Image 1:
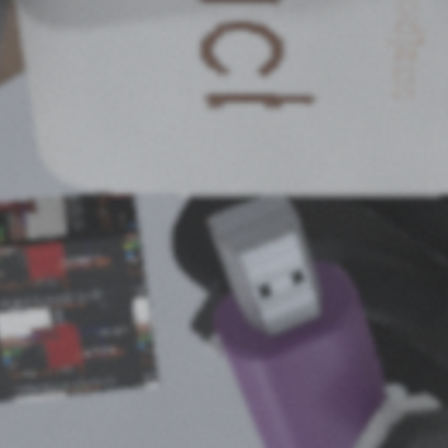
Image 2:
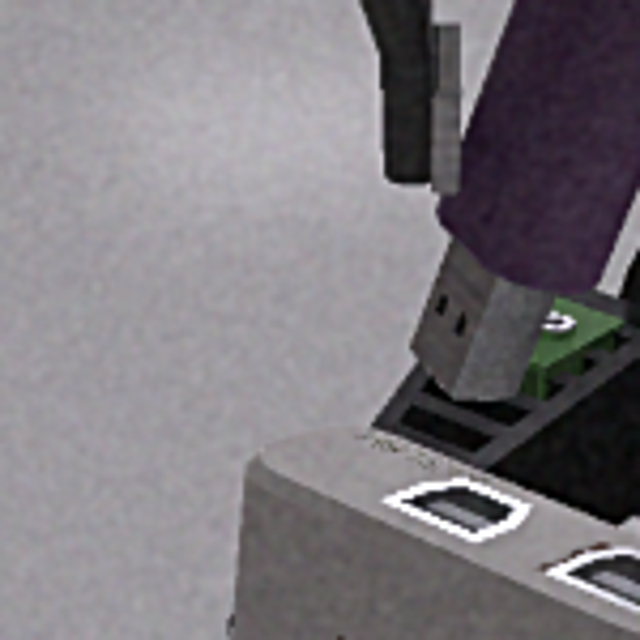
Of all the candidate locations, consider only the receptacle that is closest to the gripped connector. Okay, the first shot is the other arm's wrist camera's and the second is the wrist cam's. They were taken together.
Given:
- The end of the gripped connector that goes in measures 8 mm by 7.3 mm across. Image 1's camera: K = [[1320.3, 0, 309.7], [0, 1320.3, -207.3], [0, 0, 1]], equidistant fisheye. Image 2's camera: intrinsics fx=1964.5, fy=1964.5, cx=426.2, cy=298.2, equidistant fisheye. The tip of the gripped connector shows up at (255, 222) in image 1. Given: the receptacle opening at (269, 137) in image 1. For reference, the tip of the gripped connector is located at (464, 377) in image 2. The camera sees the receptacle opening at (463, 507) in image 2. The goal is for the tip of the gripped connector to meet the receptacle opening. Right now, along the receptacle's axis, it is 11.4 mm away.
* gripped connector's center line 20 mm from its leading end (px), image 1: (301, 356)
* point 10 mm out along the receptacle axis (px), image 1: (271, 212)
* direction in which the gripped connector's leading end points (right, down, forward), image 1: [-0.22, -0.90, -0.37]
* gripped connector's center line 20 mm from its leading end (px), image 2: (548, 165)
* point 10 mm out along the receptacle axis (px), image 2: (477, 398)
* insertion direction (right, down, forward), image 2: [-0.11, 0.95, 0.30]
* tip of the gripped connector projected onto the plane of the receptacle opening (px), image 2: (449, 500)
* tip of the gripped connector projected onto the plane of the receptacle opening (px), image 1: (252, 137)
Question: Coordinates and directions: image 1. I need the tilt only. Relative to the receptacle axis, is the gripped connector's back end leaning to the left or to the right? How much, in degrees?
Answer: right, 13°
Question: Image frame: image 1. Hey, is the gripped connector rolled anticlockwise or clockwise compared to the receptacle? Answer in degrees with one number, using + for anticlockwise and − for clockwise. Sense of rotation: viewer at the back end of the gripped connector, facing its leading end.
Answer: -22
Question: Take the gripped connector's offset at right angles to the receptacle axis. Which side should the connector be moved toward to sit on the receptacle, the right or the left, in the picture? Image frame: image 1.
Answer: right
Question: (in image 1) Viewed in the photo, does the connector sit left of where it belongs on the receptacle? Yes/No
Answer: Yes
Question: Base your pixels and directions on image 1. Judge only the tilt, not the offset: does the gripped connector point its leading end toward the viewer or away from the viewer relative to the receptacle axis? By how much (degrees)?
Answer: away, 6°
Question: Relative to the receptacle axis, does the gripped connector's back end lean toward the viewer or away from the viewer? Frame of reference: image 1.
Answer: toward
